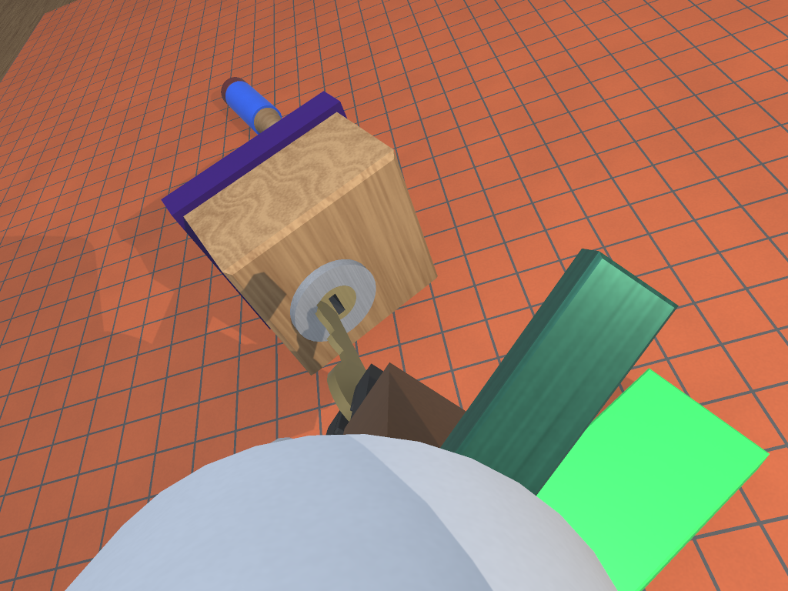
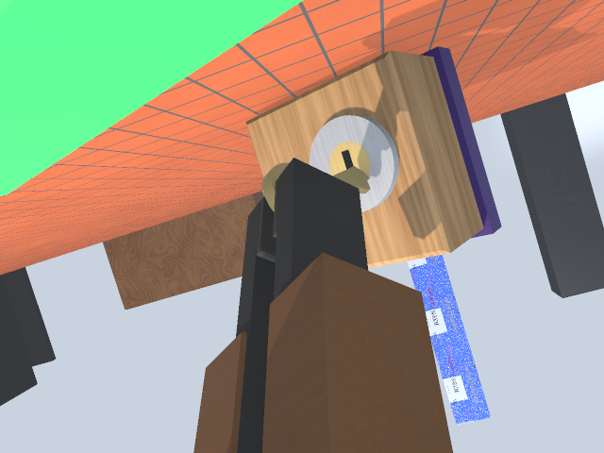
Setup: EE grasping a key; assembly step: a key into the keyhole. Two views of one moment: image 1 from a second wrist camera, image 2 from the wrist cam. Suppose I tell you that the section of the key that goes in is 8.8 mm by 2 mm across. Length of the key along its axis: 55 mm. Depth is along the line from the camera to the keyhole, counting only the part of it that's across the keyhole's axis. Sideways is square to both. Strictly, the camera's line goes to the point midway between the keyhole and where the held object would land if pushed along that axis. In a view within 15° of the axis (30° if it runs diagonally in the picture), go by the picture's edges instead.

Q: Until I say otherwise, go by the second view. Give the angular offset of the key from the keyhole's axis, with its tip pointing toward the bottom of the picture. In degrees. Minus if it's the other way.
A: -4.1
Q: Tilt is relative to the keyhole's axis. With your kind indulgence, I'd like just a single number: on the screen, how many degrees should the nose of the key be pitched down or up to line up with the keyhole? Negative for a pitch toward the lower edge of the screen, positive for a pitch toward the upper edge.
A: -4.1°
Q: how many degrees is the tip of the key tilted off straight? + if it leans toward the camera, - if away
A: -10.6°
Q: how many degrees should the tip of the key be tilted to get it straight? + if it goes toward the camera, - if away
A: +10.6°
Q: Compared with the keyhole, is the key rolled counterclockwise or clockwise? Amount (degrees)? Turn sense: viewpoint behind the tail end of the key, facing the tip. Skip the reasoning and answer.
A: counterclockwise, 24.8°
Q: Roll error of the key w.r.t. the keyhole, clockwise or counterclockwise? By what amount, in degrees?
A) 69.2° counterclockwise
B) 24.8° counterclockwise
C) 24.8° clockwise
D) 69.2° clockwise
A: B
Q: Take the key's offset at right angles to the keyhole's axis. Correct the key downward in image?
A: No
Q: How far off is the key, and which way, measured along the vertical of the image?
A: 4.8 mm toward the bottom
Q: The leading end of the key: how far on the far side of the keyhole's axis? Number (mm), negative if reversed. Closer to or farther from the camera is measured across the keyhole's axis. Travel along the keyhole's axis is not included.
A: -4.6
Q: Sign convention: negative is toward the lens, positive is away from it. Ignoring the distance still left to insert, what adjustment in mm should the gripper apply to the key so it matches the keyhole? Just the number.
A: 4.6
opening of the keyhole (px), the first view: (337, 304)
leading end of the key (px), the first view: (321, 304)
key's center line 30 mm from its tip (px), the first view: (353, 368)
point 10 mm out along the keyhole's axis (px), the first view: (352, 321)
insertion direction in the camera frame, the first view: [-0.57, -0.55, 0.62]
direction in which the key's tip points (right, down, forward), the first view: [-0.39, -0.60, 0.70]
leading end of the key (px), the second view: (364, 177)
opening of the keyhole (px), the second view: (349, 165)
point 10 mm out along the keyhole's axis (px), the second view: (332, 169)
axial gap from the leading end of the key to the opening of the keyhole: 0.5 mm
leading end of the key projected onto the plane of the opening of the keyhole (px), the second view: (365, 177)
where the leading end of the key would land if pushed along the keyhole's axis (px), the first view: (320, 303)
